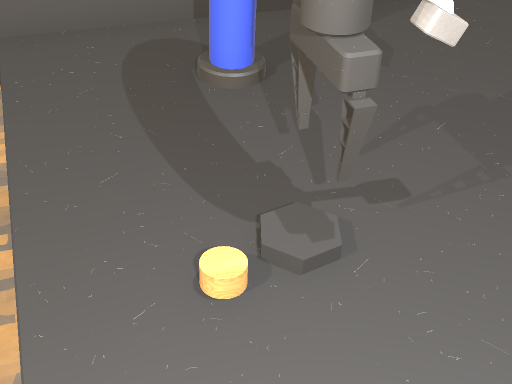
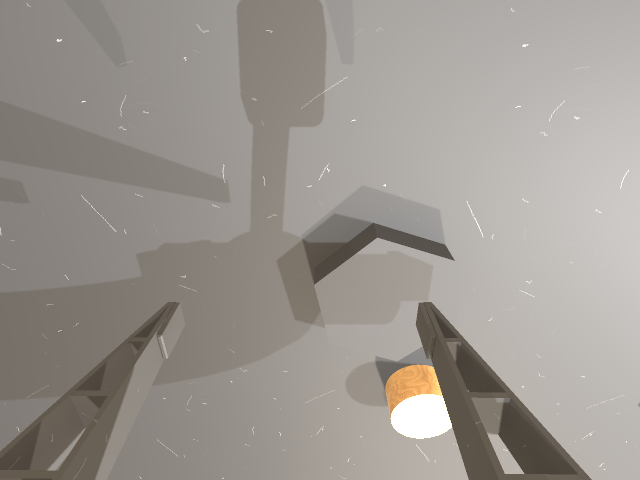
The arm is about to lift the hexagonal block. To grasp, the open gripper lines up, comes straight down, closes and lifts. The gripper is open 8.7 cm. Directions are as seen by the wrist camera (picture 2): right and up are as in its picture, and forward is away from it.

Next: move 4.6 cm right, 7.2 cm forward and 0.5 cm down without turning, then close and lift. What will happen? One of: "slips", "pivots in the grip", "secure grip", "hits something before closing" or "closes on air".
secure grip

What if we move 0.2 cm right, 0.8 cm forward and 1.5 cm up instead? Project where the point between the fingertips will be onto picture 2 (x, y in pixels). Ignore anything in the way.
[305, 271]

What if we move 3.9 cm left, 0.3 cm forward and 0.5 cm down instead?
[196, 323]

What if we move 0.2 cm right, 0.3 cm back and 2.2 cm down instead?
[304, 376]

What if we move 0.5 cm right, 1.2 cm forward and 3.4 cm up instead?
[313, 224]
